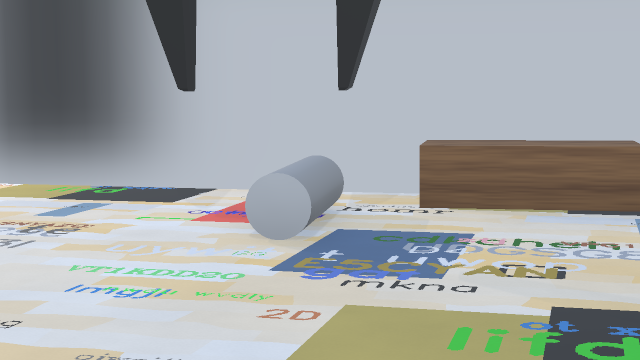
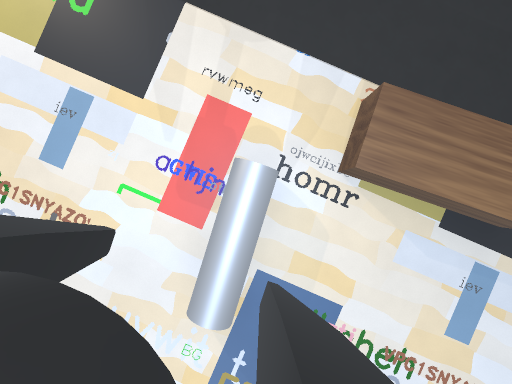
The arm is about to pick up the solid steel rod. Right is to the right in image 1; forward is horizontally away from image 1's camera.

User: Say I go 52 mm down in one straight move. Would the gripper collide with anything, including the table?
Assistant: No
